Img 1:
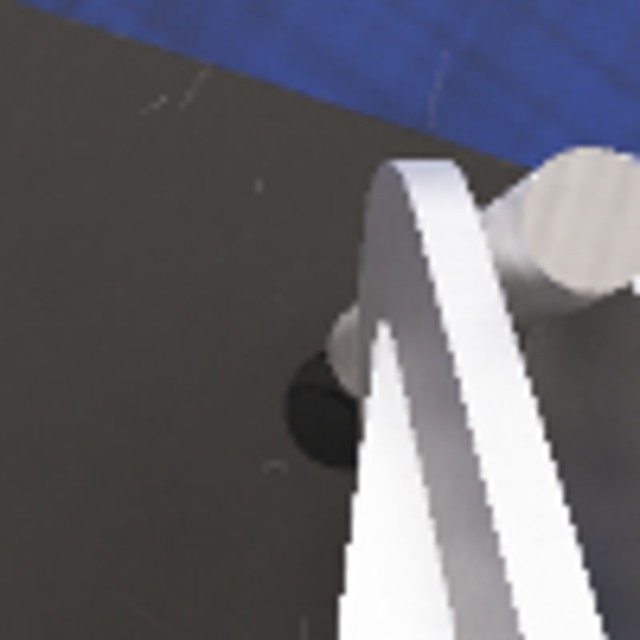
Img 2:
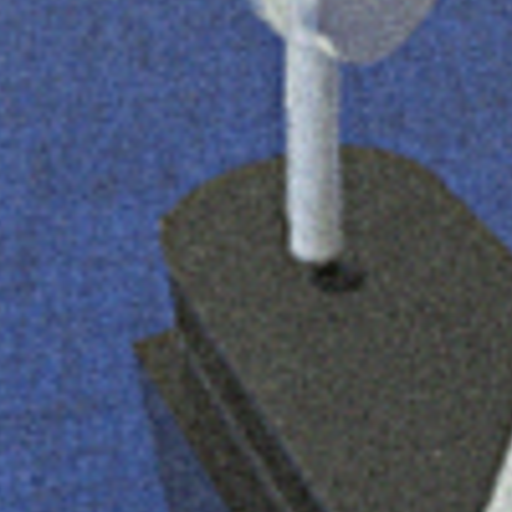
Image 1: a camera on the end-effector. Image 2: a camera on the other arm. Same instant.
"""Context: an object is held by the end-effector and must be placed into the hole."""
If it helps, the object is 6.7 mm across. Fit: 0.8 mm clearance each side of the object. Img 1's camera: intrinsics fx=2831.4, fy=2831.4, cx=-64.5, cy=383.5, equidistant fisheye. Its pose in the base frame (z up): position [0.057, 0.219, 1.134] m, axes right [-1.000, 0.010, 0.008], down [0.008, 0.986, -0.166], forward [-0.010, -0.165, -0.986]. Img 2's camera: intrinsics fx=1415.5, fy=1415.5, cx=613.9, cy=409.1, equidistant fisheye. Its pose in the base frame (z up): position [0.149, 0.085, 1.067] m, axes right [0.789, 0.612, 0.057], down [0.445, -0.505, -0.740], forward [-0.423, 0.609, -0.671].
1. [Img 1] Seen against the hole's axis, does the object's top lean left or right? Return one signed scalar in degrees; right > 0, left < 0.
0

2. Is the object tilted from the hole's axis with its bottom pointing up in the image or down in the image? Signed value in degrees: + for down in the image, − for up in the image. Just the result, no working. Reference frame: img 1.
-4

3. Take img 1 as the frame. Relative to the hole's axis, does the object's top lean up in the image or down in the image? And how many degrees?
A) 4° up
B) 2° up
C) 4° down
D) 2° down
C

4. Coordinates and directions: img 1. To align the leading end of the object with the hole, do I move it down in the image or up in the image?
down

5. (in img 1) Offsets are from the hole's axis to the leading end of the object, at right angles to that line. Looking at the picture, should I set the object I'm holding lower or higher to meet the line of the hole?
lower
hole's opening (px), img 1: (344, 409)
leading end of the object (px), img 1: (379, 351)
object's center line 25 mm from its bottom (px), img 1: (451, 306)
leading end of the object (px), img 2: (315, 245)
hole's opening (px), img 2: (340, 277)
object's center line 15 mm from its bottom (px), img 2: (314, 150)
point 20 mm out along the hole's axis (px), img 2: (331, 157)
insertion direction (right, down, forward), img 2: [-0.06, 0.74, 0.67]
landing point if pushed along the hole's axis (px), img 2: (318, 282)
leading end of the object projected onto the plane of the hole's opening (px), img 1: (364, 367)

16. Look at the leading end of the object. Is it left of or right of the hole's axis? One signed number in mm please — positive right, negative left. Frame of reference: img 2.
-3.1

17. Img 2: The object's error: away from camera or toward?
Toward the camera.

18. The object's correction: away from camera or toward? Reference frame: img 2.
Away from the camera.
